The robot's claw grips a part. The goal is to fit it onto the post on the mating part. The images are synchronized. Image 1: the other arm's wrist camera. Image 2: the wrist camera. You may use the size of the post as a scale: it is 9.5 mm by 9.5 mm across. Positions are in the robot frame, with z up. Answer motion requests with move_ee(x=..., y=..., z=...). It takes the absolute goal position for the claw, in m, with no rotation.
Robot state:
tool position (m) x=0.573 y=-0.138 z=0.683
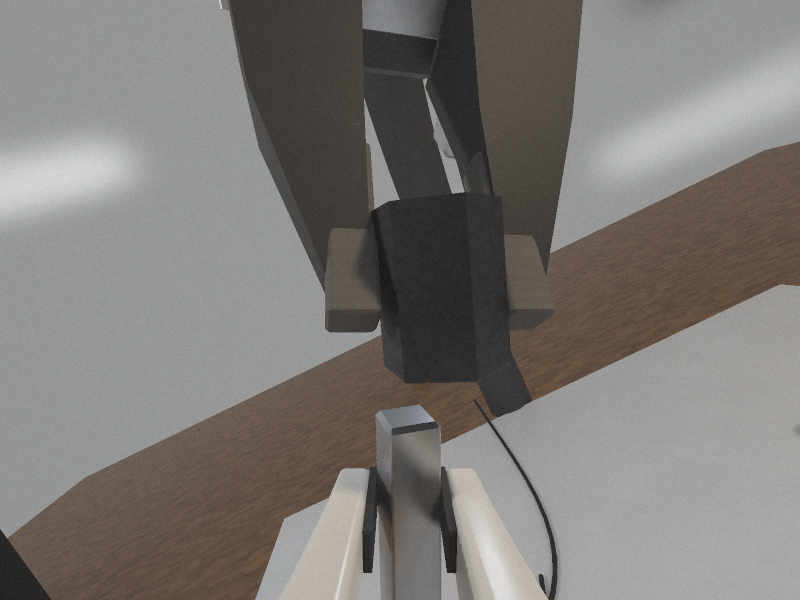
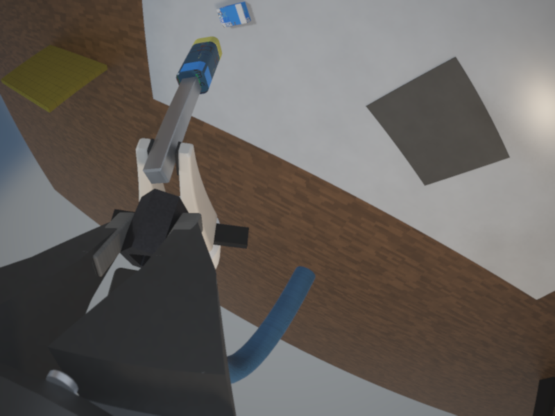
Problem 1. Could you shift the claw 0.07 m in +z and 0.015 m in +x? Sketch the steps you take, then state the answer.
Now at x=0.573 y=-0.138 z=0.683
Move by x=0.015 y=0.000 z=0.070
x: 0.573 + 0.015 = 0.588
y: -0.138 + 0.000 = -0.138
z: 0.683 + 0.070 = 0.753
Answer: move_ee(x=0.588, y=-0.138, z=0.753)
